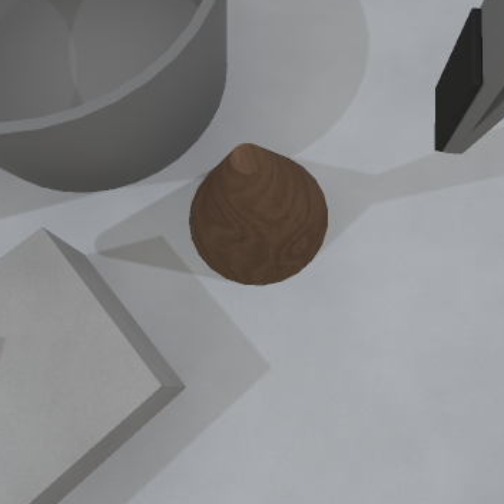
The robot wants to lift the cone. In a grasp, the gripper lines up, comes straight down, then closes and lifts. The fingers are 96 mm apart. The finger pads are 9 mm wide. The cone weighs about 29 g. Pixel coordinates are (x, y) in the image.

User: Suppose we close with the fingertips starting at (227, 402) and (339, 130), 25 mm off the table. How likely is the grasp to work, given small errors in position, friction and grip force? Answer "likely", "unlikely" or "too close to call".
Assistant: unlikely
